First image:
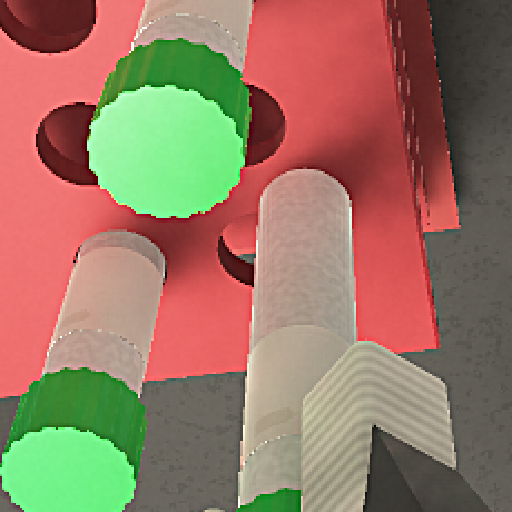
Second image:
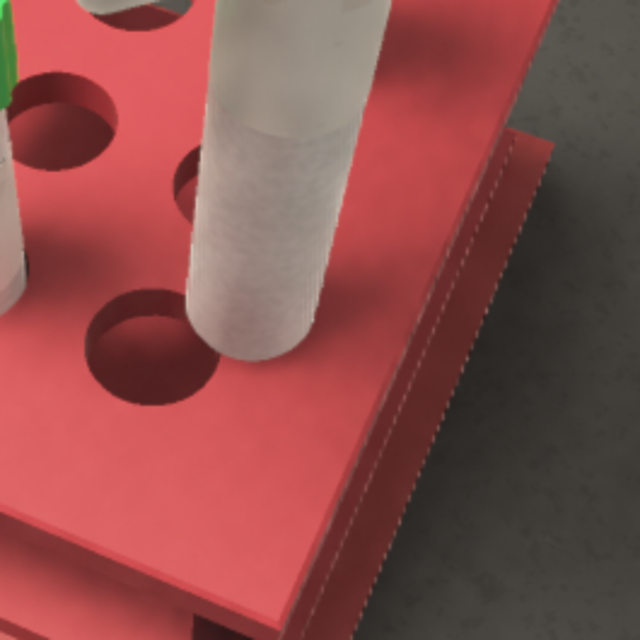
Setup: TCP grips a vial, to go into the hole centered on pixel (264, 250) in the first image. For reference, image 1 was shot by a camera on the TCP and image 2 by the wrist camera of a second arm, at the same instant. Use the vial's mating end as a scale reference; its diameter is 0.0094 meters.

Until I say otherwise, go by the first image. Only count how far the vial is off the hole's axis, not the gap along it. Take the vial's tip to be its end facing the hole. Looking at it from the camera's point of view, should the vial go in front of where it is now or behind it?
behind

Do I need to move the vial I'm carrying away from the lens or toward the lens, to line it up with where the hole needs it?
I need to move it away from the lens.

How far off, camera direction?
6.5 mm too close to the camera.

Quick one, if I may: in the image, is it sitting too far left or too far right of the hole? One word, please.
right

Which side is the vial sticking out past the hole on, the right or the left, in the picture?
right

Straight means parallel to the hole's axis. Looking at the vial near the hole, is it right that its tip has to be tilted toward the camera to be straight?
Yes

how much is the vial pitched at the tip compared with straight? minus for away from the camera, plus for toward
-2°
